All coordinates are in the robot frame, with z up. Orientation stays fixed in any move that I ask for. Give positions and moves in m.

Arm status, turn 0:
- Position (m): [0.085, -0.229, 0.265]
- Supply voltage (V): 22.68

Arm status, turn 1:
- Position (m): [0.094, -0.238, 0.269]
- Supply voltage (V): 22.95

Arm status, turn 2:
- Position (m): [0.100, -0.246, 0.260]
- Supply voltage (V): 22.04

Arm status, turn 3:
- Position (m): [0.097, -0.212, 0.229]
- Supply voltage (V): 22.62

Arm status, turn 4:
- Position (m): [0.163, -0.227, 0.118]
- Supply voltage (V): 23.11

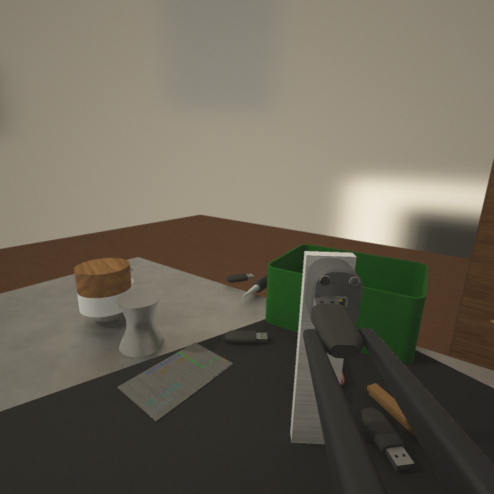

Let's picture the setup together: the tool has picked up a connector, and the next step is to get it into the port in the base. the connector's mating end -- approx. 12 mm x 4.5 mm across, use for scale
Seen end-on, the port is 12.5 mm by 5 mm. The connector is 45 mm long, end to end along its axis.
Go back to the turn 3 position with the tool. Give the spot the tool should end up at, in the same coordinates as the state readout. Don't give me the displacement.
[0.097, -0.212, 0.229]
